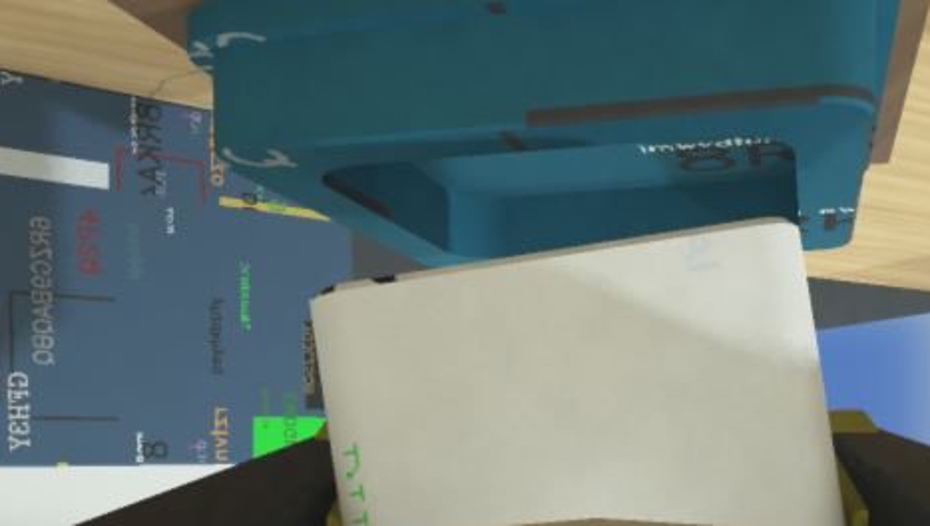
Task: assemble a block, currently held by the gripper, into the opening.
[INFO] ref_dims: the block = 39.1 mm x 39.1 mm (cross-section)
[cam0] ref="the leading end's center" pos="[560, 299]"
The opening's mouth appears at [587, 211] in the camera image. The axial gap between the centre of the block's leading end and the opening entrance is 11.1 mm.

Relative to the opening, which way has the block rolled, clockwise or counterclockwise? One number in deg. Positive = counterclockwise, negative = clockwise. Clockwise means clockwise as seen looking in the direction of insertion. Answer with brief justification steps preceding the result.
Across its leading end, its midline runs from [364, 329] to [756, 268]
Matched to the opening, that would run from [378, 335] to [758, 259]
So it's rolled about 12° clockwise
Answer: -12
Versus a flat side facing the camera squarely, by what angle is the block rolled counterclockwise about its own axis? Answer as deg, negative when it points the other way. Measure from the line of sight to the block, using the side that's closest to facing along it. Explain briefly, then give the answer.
Across its leading end, its midline runs from [364, 329] to [756, 268]
Square to the camera, that would run from [364, 329] to [756, 268]
So it's rolled about 0°
Answer: 0
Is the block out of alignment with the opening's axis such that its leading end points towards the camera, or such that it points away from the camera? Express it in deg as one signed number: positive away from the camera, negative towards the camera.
3
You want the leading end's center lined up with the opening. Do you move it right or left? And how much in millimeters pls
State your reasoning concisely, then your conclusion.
Leading end at [560, 299], opening at [587, 211]
Gap along the axis ≈ 11.1 mm
Pushed straight in, it lands at [559, 181]
Its miss has a component of 27.8 px left
Scale that way ≈ 9.94 px/mm
Offset = 27.8 / 9.94 = 2.8 mm
Answer: Right, 2.8 mm
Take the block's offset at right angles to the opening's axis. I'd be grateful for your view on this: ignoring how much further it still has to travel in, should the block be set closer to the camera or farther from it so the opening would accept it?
farther
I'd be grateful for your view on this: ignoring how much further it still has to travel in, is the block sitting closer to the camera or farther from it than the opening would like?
closer
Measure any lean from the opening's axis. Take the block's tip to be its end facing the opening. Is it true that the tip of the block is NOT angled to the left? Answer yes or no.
no
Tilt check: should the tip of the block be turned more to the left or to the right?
right
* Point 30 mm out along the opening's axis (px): [590, 493]
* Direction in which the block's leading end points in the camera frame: [-0.15, -0.99, 0.02]
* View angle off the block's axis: 79°
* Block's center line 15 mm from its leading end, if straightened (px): [562, 456]
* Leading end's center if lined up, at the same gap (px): [588, 315]
